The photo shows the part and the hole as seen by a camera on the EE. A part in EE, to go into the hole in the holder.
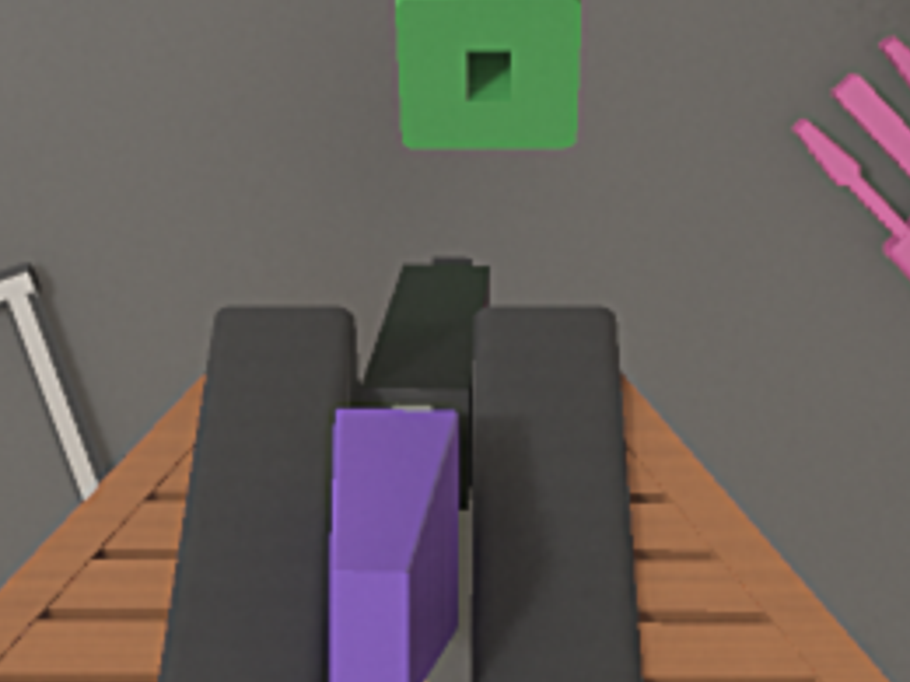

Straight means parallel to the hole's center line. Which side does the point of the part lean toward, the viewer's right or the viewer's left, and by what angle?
The viewer's right, 3°

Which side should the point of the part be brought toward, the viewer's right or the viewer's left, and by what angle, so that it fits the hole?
The viewer's left, 3°

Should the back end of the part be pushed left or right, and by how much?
Right, 3°

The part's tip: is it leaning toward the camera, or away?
away

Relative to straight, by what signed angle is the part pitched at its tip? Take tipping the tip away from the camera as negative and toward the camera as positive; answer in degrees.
-34°

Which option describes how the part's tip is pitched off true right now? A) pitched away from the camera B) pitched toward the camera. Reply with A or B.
A

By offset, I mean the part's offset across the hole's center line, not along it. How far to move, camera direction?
7.4 mm toward the camera.

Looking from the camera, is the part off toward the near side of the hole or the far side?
Far side

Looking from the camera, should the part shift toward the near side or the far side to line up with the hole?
Near side

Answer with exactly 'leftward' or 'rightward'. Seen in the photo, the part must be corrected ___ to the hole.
rightward
